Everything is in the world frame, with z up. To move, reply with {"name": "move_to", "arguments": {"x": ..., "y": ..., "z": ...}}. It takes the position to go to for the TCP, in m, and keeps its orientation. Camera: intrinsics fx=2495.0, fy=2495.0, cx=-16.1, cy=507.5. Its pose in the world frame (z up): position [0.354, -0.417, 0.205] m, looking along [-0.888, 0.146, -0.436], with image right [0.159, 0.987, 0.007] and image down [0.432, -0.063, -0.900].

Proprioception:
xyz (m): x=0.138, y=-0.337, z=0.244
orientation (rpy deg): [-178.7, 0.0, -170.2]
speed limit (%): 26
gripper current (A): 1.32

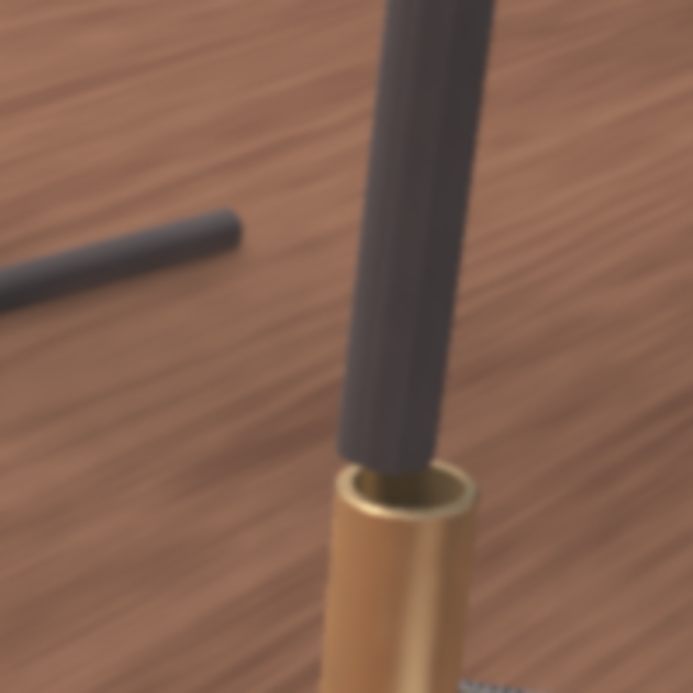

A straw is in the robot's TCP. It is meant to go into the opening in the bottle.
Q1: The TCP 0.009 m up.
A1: {"name": "move_to", "arguments": {"x": 0.138, "y": -0.337, "z": 0.253}}
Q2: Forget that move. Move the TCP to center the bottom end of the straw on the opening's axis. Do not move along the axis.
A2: {"name": "move_to", "arguments": {"x": 0.138, "y": -0.334, "z": 0.244}}
